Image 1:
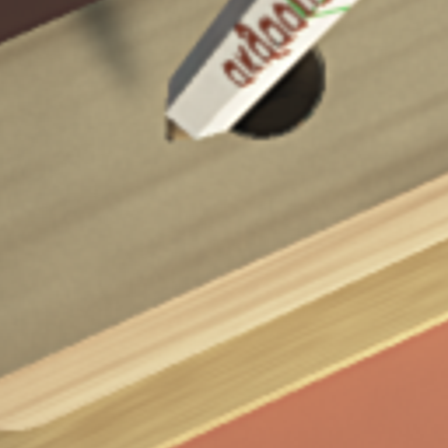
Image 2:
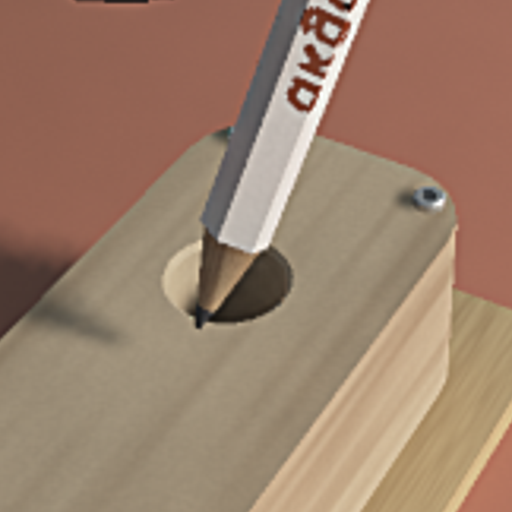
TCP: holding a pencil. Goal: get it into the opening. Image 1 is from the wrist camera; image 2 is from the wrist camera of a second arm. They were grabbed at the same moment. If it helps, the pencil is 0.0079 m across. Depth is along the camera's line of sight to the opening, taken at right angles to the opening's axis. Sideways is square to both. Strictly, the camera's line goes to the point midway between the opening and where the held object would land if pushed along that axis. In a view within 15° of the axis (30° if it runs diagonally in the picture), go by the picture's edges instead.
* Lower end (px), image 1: [169, 137]
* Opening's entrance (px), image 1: [262, 77]
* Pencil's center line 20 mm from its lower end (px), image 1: [219, 80]
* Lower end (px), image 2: [197, 327]
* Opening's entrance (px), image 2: [228, 278]
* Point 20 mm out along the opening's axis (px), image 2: [209, 138]
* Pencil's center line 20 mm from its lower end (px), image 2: [259, 168]
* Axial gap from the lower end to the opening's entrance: 4.7 mm
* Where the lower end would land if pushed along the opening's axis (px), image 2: [202, 357]
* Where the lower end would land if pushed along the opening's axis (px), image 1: [180, 151]
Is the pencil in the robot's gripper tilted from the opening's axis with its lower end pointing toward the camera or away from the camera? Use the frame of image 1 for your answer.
Away
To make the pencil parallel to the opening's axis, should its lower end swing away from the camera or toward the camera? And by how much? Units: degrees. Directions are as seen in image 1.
18° toward
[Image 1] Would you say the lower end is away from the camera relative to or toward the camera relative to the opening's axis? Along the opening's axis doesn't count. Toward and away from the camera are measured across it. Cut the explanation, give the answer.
Toward
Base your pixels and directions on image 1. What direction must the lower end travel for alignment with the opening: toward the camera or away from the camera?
Away
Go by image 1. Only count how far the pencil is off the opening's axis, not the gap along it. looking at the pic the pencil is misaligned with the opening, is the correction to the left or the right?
to the right
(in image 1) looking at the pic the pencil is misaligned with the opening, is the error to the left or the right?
to the left
